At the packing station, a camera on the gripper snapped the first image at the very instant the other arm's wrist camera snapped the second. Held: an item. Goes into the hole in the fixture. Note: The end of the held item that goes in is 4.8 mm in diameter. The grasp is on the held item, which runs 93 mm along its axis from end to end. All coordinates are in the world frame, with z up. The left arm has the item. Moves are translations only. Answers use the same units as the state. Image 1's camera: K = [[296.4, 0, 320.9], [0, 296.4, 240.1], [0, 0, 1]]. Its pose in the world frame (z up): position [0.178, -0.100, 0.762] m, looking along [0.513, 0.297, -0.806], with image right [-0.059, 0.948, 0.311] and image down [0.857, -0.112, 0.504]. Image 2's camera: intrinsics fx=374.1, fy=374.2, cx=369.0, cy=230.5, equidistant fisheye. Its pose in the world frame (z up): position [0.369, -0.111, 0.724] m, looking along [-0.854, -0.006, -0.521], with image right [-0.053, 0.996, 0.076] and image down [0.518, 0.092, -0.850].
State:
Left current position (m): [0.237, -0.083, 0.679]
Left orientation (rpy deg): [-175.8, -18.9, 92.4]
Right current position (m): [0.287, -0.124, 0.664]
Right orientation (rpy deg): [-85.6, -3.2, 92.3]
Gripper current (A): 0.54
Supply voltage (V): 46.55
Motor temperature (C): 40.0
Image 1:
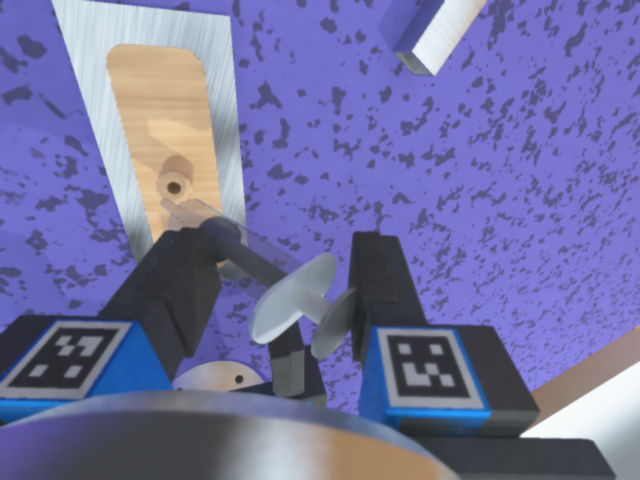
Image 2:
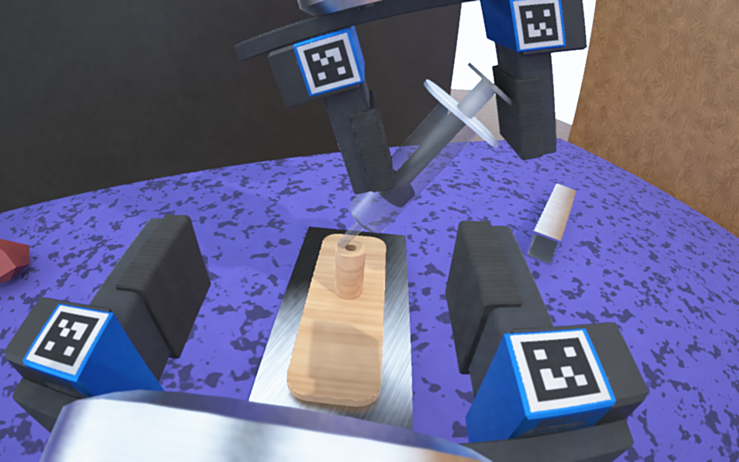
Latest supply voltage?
46.55 V
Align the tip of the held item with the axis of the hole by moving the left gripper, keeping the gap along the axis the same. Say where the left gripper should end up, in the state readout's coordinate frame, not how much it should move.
[0.232, -0.079, 0.679]
